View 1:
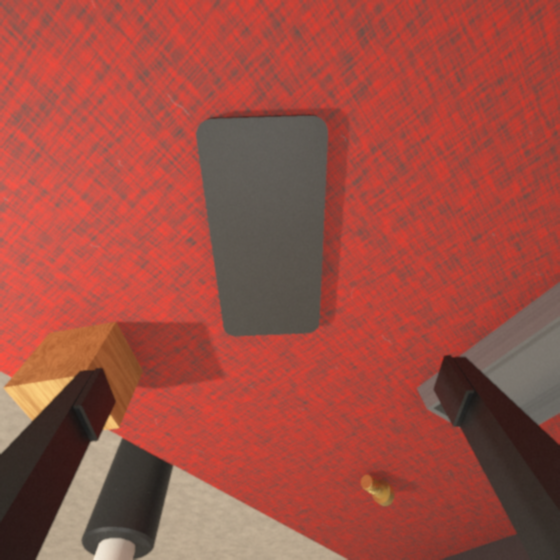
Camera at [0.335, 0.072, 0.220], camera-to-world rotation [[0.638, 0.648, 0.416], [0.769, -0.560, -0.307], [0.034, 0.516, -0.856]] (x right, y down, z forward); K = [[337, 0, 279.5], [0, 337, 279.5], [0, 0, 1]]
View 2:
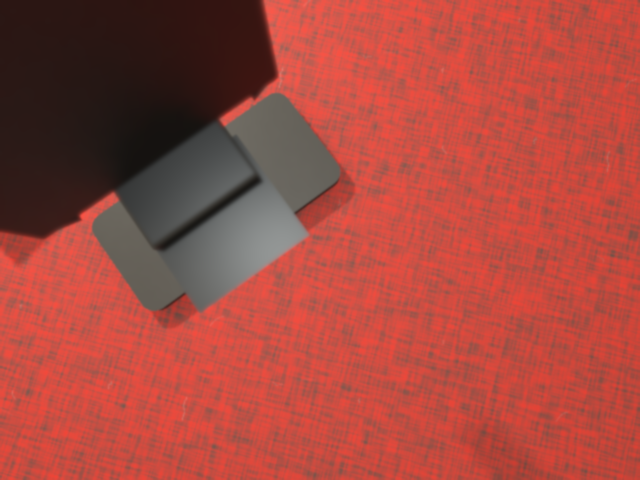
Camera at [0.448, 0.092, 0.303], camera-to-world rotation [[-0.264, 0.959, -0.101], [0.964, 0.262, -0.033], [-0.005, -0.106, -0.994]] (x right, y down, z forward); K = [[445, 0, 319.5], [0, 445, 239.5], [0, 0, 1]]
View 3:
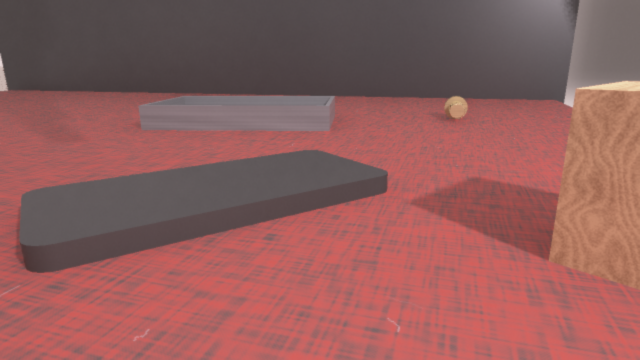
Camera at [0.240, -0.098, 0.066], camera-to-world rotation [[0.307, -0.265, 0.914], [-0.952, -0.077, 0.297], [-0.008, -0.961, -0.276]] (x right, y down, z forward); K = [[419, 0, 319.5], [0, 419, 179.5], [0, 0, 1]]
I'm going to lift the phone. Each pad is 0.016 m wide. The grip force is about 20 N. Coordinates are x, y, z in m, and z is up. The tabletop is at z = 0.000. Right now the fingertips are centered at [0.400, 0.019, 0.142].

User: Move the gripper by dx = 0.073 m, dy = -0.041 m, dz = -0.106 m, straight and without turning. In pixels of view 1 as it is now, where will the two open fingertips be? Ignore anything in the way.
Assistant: [219, 348] and [366, 343]

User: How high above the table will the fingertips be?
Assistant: 0.036 m

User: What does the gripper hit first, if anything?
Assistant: Nothing
